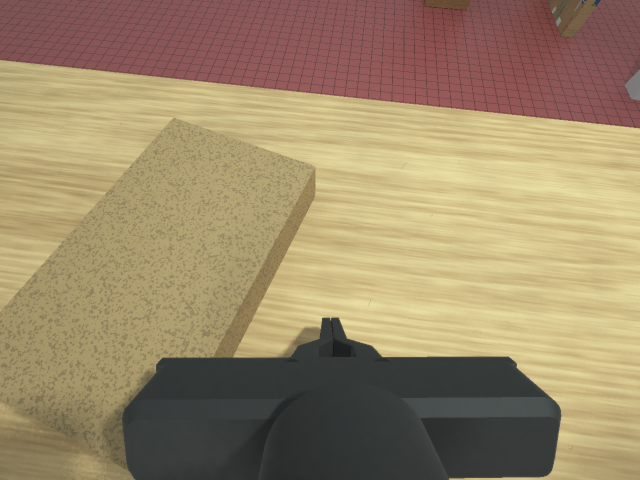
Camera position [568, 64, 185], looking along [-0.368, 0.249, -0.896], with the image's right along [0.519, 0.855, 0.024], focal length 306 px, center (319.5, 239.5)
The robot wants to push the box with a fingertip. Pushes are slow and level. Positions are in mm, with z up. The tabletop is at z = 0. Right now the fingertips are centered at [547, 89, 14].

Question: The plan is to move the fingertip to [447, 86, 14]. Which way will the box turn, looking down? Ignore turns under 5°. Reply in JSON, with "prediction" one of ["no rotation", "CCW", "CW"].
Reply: {"prediction": "CCW"}

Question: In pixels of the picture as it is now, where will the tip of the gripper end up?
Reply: [247, 198]

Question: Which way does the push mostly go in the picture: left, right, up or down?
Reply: up
